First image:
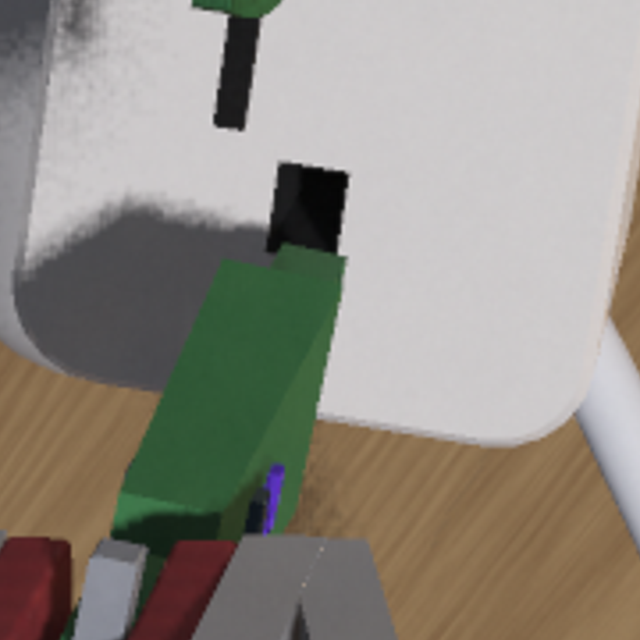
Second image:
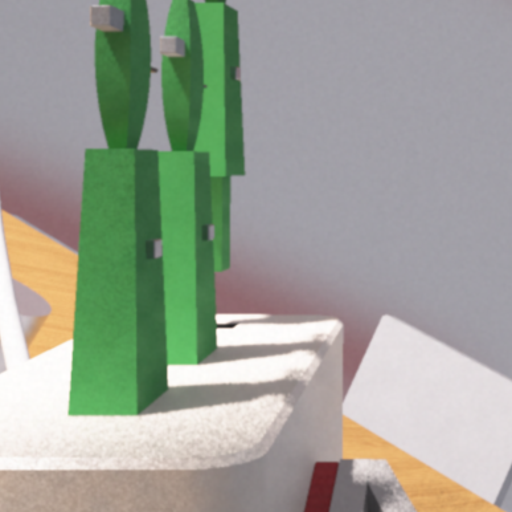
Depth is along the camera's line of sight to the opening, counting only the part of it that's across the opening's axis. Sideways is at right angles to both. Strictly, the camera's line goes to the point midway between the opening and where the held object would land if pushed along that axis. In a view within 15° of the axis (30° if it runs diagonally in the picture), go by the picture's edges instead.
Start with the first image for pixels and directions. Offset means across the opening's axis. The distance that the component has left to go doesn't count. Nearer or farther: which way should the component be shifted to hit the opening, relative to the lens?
Nearer
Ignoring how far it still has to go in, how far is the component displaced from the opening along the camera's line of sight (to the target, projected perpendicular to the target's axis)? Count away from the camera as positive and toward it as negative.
+0.8 mm
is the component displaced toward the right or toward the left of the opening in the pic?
toward the right
